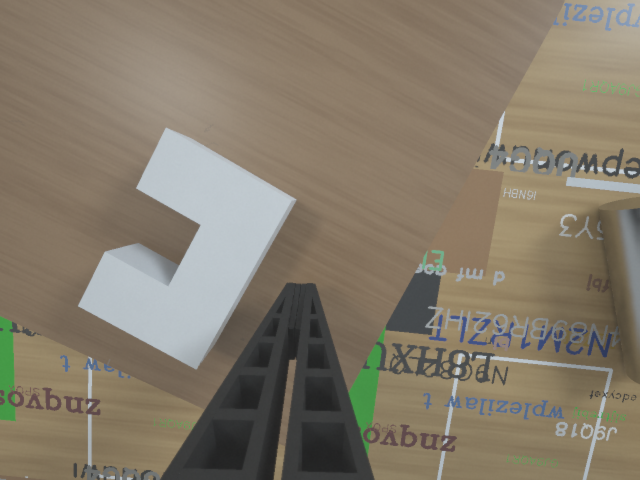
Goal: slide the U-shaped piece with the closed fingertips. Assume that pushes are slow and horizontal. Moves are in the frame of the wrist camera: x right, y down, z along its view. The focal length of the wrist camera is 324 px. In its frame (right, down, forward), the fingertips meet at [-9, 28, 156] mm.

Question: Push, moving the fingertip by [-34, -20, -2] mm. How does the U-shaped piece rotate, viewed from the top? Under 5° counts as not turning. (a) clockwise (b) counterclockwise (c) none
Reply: b

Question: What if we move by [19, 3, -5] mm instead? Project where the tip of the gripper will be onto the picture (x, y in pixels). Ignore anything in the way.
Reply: [341, 305]

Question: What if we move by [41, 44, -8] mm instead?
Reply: [389, 397]
